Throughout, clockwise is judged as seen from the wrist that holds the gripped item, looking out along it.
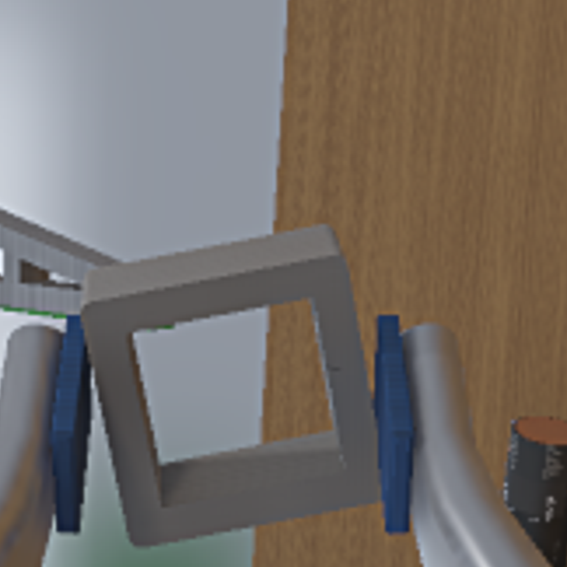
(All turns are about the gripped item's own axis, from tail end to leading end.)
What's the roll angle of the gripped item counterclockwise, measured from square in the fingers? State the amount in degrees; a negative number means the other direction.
+11
